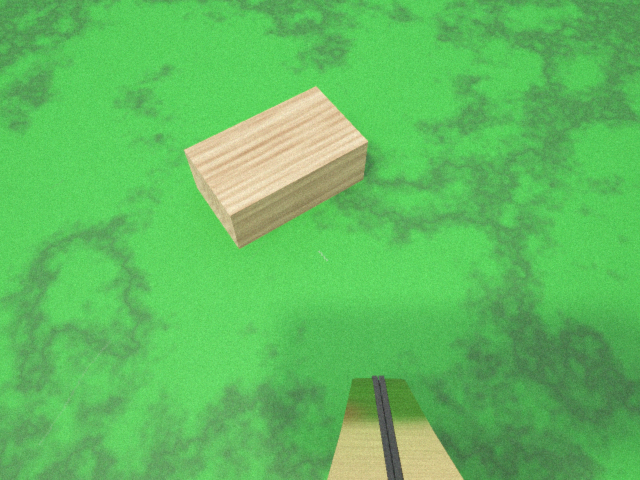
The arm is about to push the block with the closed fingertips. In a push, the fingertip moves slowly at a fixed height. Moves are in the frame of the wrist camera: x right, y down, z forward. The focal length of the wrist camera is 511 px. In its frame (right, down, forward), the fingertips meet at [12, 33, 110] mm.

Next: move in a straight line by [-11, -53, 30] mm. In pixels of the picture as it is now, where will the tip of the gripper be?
[323, 167]

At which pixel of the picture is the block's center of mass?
[278, 165]

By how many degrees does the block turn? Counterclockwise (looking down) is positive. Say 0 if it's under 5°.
21

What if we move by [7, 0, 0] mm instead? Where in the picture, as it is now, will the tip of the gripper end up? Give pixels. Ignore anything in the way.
[410, 392]

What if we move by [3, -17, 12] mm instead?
[385, 306]

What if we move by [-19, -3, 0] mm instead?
[286, 378]

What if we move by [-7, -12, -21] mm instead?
[347, 358]
